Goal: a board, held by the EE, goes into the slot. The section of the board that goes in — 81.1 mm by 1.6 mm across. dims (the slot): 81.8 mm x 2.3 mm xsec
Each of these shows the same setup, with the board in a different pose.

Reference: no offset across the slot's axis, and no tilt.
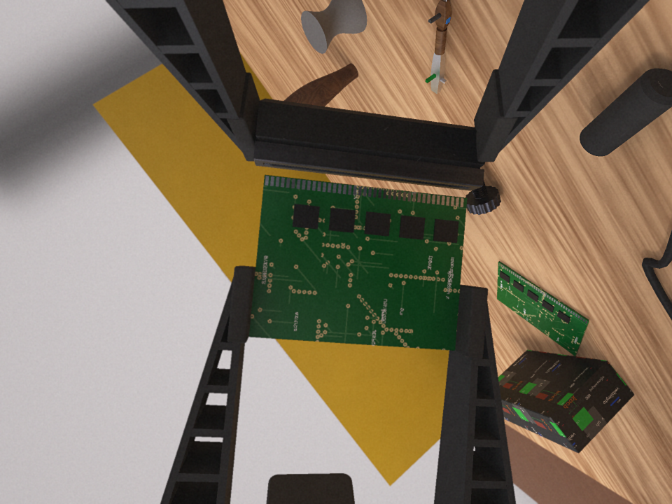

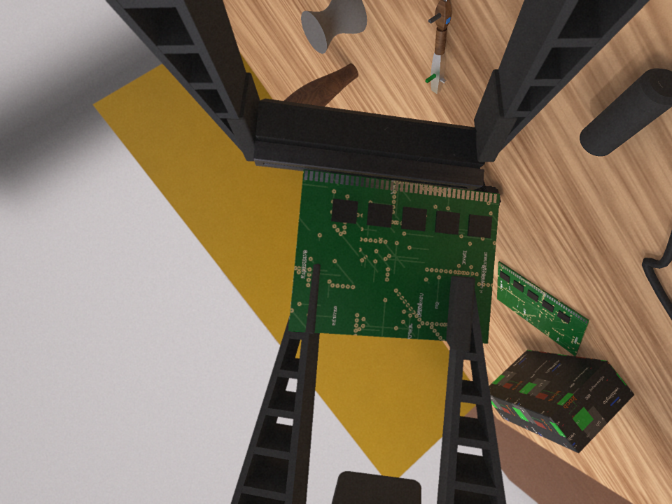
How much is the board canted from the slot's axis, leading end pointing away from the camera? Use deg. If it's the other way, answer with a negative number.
0
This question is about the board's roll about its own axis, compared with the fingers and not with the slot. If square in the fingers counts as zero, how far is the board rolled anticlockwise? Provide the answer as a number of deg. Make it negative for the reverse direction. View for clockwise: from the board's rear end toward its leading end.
-19
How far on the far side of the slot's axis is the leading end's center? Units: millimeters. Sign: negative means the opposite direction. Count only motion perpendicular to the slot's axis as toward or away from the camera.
3.1
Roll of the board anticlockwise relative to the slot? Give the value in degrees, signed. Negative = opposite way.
-2
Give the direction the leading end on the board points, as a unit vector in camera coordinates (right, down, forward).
[0.09, -1.00, 0.03]

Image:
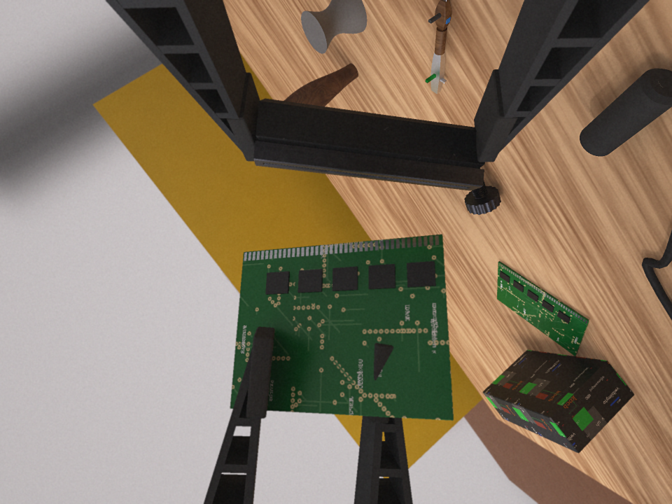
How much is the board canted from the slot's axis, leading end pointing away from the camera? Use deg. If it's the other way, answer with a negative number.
15
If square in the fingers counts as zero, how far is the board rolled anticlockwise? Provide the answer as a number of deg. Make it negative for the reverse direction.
28
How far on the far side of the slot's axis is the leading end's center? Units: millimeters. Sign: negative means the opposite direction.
-1.6
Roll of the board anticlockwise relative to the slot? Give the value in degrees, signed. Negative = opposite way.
27
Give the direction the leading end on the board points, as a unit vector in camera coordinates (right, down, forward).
[0.02, -0.96, 0.29]

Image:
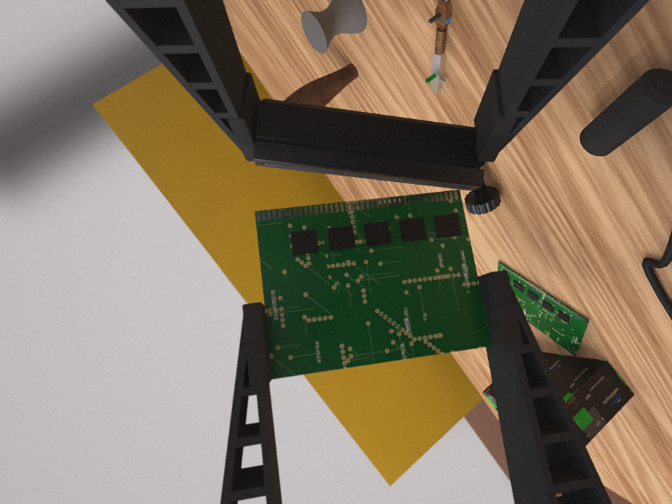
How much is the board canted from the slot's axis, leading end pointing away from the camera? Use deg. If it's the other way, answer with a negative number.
9
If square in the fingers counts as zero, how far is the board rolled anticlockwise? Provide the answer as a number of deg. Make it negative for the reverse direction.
0
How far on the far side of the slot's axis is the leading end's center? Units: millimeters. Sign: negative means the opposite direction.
-1.5
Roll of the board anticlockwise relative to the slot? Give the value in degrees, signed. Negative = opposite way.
2
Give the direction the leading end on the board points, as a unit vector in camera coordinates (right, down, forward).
[-0.14, -0.97, 0.19]

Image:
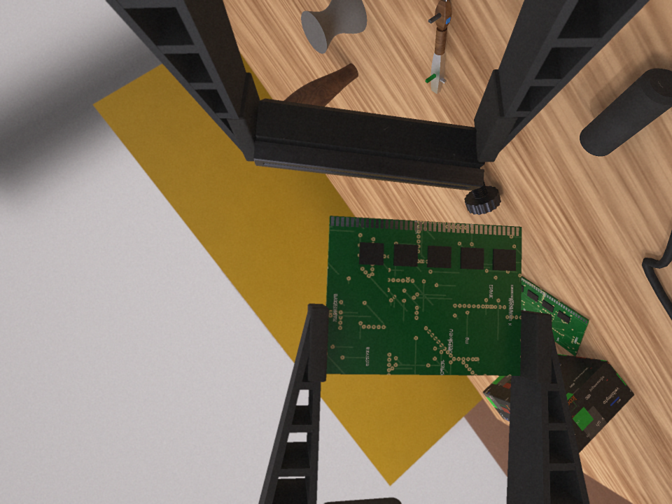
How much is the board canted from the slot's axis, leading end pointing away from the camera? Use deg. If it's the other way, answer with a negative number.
1
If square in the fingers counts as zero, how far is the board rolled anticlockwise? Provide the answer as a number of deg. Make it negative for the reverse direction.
0
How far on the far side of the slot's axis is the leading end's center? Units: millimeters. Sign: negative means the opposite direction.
10.1
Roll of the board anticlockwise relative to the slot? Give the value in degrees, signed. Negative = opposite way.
0
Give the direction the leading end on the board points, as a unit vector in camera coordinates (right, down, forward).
[0.04, -1.00, 0.06]

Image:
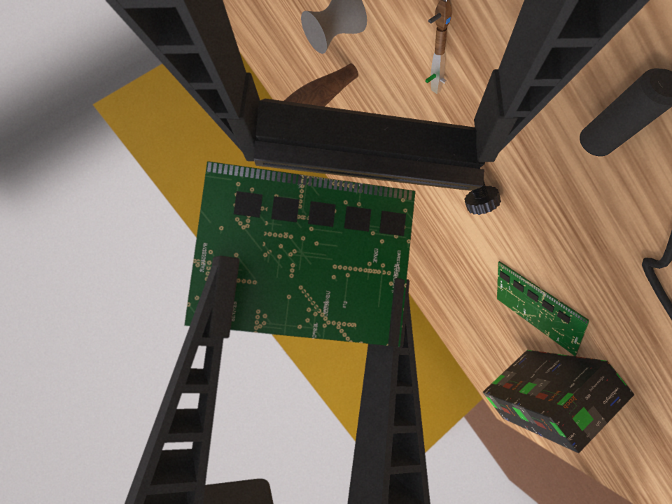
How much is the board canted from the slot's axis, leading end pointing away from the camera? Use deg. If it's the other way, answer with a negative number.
2
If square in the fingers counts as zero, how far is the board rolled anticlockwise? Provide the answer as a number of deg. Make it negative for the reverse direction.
16
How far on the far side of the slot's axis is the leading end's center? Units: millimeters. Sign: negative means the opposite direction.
-2.2
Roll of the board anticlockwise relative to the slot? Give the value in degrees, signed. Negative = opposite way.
1
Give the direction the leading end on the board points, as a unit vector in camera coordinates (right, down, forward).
[0.11, -0.99, 0.07]

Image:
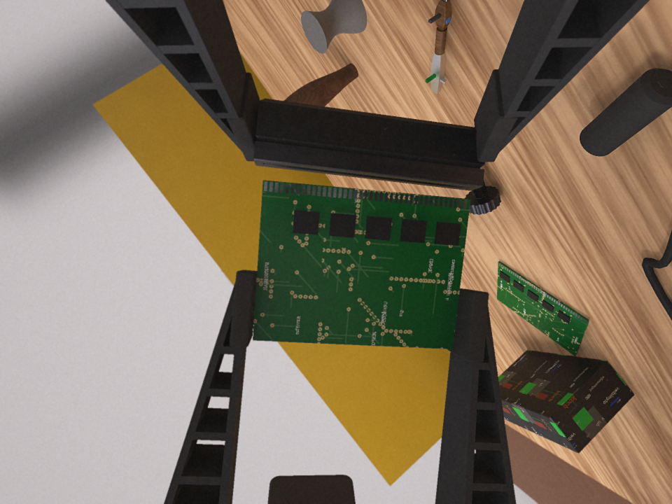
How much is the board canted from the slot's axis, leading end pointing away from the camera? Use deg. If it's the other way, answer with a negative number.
-8
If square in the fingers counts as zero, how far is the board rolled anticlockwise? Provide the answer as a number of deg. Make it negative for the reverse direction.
0
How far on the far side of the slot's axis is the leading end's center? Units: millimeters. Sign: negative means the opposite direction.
-3.6
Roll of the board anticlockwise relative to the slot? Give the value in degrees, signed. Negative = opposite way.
0
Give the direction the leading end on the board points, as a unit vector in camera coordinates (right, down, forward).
[0.08, -0.99, -0.11]
